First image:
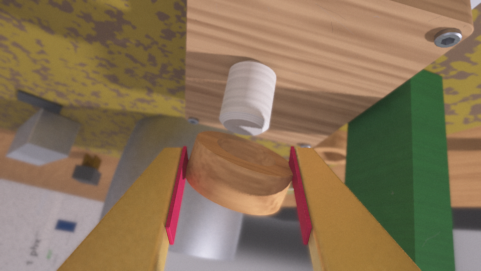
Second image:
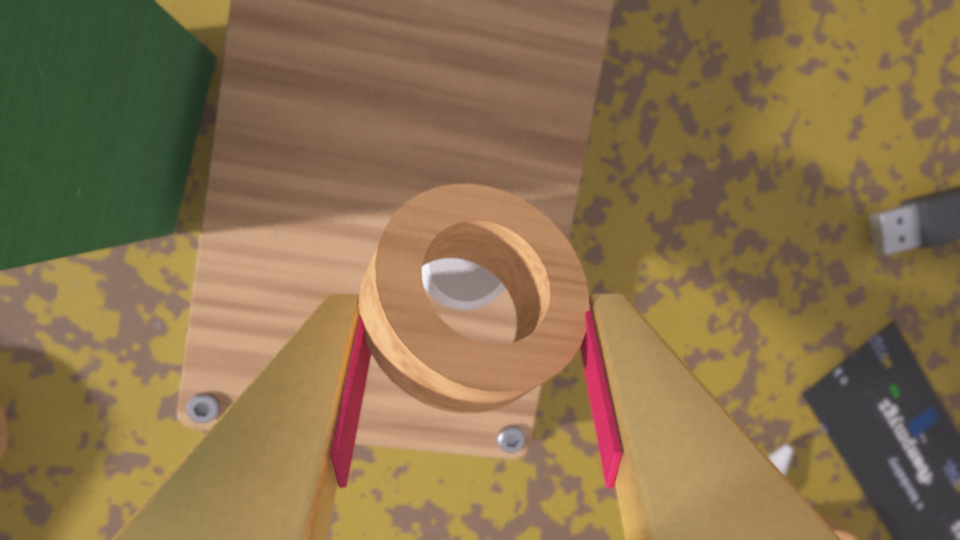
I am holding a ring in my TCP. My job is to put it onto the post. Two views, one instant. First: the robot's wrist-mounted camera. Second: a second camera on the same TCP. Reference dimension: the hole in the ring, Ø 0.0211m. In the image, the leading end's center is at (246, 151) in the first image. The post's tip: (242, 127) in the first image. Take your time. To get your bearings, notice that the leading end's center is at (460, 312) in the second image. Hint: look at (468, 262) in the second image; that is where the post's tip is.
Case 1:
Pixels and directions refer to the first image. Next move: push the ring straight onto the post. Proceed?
No. Swing the ring's back end 10.1 degrees right and 33.6 degrees towards the camera, pivoting on its leading end. Shift the ring 3 mm left and 7 mm away from the camera. Then guide it straight on.
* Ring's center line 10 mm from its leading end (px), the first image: (236, 177)
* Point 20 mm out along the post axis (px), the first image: (233, 179)
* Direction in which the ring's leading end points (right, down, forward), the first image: [0.34, -0.91, -0.23]
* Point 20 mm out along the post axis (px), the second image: (488, 276)
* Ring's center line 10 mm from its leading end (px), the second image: (480, 288)
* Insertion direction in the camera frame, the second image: [-0.18, -0.12, 0.98]
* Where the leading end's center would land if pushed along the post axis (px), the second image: (451, 301)
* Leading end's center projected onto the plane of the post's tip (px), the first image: (251, 121)
